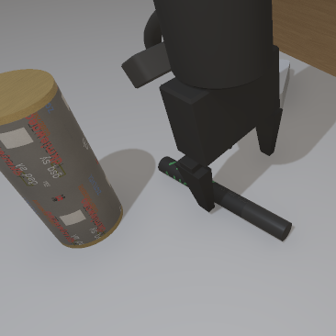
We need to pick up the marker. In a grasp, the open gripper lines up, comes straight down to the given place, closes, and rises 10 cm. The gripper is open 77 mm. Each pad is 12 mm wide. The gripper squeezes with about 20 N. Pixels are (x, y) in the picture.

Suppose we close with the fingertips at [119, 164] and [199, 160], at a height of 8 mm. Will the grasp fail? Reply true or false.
true
